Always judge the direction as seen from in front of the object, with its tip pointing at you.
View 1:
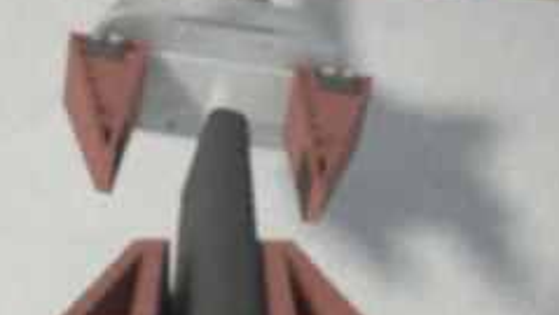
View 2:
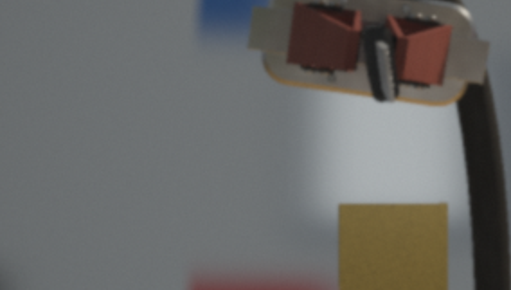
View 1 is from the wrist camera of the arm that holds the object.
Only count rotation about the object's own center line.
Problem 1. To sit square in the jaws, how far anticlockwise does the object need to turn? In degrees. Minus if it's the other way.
-17

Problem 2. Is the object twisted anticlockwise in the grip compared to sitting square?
Yes
